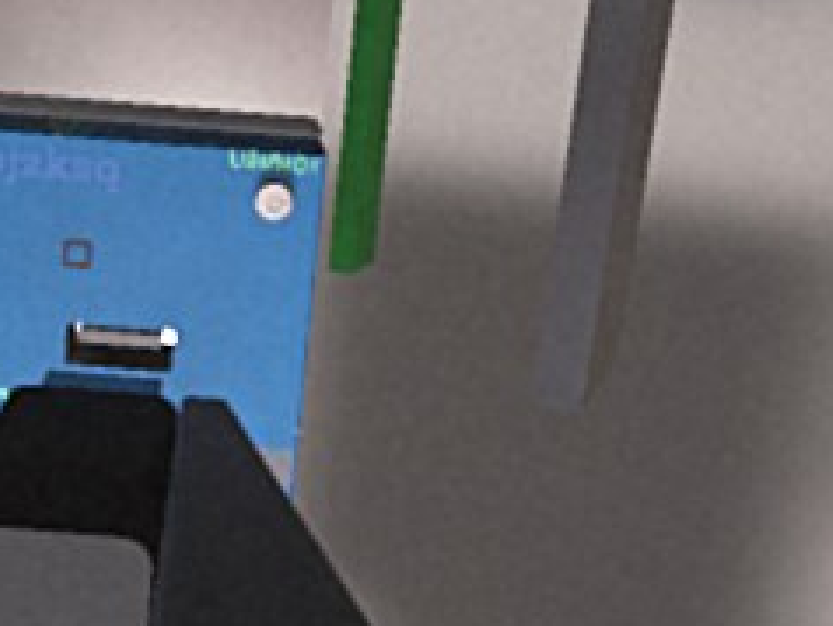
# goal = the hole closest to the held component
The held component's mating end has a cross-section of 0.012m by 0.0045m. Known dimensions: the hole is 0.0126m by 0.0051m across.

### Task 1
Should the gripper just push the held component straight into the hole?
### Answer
Yes. It's lined up and straight, so push it straight in.
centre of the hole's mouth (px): [119, 348]
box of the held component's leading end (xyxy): [45, 368, 164, 419]
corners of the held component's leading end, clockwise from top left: [47, 368], [164, 377], [161, 419], [45, 409]
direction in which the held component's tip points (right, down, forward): [0.03, -0.23, 0.97]
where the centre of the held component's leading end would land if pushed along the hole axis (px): [119, 346]
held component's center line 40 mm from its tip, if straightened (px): [44, 584]
